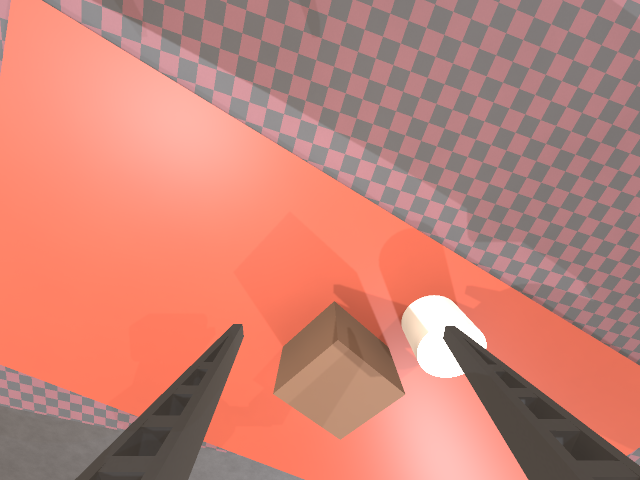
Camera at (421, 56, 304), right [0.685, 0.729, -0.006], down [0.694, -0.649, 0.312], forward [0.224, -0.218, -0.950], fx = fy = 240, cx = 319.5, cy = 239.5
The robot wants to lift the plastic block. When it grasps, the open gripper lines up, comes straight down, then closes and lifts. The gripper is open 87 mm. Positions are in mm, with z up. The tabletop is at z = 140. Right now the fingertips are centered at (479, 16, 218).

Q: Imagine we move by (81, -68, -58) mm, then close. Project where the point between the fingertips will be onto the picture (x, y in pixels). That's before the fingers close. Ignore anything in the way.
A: (340, 391)

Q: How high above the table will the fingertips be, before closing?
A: 19 mm

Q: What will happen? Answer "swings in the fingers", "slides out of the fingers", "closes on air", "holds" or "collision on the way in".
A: slides out of the fingers

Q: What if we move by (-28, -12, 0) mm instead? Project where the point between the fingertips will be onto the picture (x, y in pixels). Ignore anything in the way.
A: (278, 307)

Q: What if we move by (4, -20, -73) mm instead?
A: (318, 283)

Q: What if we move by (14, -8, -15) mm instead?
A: (347, 336)

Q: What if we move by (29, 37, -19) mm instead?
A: (432, 298)
